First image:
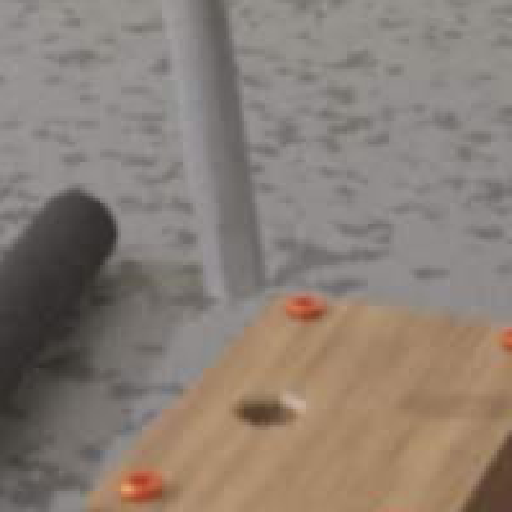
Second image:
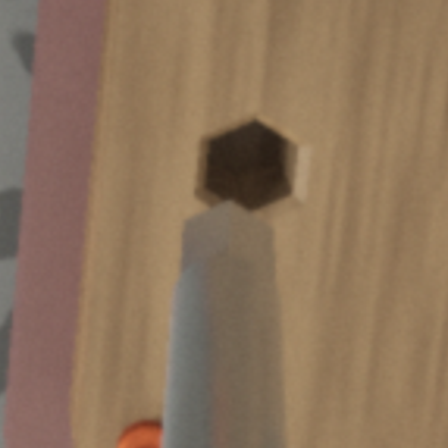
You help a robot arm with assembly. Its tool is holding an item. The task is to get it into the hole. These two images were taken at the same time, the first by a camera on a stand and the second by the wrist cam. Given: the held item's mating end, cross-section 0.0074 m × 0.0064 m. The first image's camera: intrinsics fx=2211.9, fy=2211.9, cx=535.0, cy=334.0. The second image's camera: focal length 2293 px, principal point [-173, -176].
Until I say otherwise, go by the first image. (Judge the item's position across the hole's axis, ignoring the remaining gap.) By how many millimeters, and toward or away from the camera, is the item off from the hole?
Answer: 1.6 mm away from the camera.
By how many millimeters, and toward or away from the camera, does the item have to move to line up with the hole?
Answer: 1.6 mm toward the camera.
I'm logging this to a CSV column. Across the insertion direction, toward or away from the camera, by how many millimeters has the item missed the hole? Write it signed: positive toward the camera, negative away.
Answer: -1.6
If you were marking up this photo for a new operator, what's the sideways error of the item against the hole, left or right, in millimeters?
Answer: Left, 3.6 mm
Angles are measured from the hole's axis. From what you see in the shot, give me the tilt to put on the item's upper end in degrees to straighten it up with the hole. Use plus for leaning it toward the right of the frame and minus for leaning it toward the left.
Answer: 6.9°
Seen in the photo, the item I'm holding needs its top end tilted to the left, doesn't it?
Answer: No
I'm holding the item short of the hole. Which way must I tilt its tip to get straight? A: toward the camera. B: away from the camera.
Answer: B
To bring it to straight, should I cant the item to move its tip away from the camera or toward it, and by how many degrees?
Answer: Tip away from the camera, 2.8°
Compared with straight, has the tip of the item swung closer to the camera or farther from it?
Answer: closer
